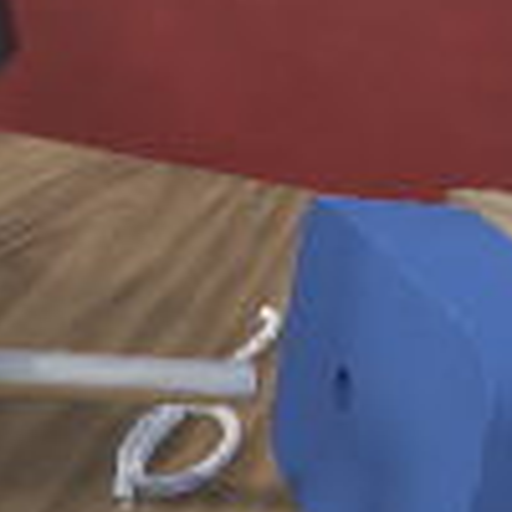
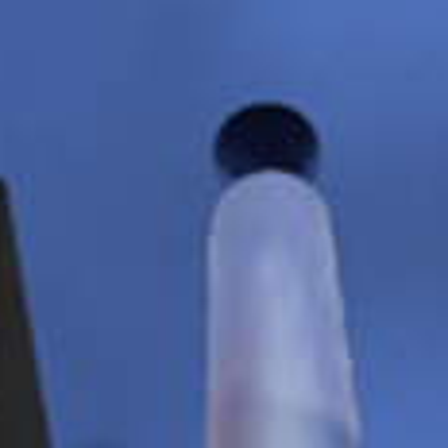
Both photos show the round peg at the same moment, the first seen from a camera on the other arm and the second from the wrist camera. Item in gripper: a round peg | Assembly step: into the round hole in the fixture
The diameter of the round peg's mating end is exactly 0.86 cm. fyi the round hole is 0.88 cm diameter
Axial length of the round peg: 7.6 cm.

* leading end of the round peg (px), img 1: (254, 385)
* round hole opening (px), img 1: (342, 390)
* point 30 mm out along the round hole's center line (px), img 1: (190, 382)
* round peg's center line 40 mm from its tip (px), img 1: (43, 374)
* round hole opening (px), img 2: (267, 155)
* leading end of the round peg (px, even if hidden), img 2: (270, 225)
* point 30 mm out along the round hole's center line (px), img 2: (274, 285)
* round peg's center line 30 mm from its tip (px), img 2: (279, 388)
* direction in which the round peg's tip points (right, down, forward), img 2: [-0.02, -0.46, 0.89]
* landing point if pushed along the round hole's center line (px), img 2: (266, 155)
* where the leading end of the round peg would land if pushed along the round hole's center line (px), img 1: (342, 389)
